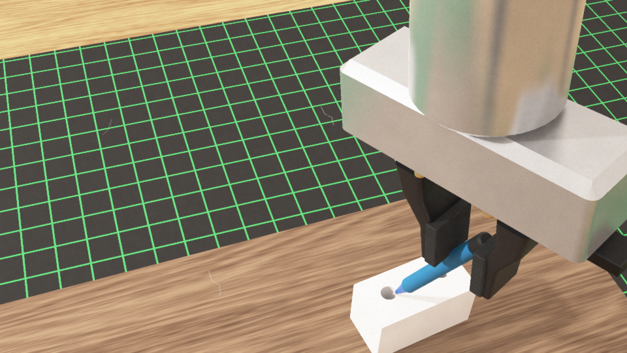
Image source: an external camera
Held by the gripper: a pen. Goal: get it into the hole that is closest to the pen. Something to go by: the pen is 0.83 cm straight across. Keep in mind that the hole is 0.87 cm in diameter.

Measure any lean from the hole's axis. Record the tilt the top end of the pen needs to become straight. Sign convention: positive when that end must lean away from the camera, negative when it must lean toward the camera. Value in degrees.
14.9°
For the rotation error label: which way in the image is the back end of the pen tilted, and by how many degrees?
Right, 21.7°
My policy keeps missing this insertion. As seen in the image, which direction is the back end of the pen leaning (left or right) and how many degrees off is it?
Right, 21.7 degrees
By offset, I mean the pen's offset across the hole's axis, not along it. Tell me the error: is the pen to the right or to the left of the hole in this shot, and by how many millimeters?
To the right, 2.6 millimeters
